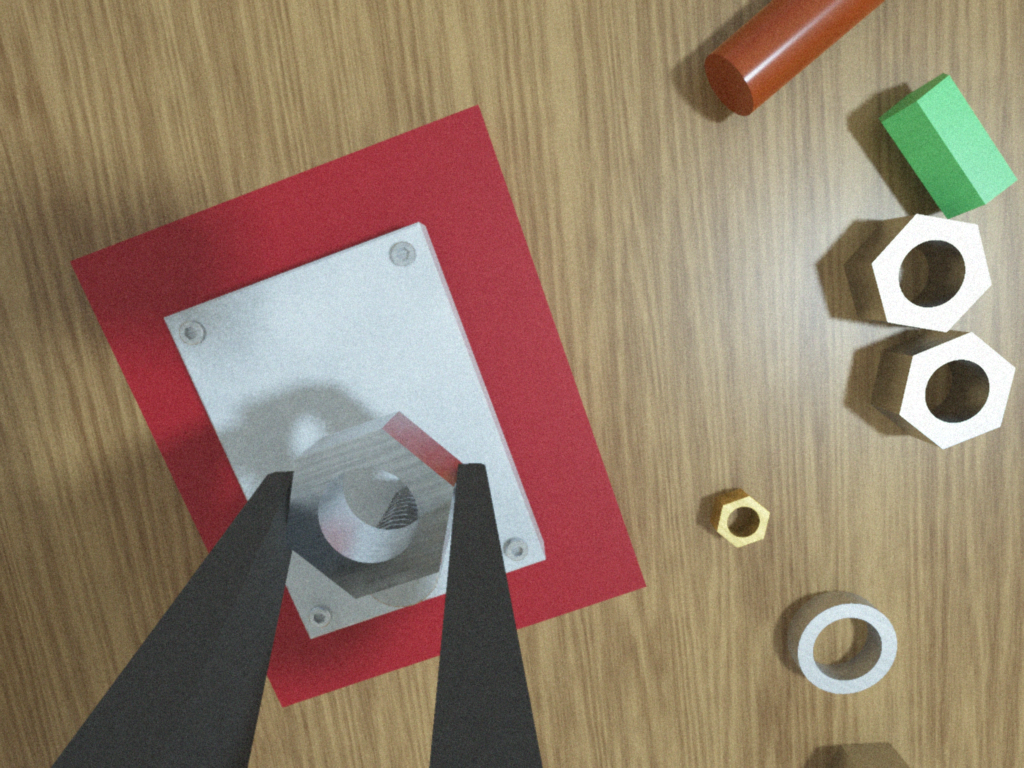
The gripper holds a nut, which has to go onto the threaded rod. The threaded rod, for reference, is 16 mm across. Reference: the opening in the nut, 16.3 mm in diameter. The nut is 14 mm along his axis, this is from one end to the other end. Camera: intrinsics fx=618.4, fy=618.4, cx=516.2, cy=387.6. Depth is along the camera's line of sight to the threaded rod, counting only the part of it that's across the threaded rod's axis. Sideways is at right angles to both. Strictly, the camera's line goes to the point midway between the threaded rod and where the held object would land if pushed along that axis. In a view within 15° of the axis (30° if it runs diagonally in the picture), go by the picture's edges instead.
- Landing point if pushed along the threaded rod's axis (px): (388, 485)
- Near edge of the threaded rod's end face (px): (414, 538)
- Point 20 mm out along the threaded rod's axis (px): (375, 629)
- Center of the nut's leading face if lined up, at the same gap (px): (397, 574)
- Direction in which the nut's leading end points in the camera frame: [0.02, -0.17, 0.98]
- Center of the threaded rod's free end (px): (398, 571)

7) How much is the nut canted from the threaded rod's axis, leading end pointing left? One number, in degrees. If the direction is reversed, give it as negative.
-1
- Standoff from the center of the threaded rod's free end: 1 mm
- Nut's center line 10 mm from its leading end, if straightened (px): (374, 507)
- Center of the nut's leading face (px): (387, 487)
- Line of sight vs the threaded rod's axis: 28 deg

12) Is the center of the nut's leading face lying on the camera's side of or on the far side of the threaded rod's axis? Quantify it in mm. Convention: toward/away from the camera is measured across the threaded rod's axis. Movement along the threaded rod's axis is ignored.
15 mm to the camera's side

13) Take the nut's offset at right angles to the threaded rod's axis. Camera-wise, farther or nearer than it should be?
Nearer
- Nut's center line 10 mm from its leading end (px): (373, 507)

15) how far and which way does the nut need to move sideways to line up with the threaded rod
9 mm right

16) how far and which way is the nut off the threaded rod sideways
9 mm left
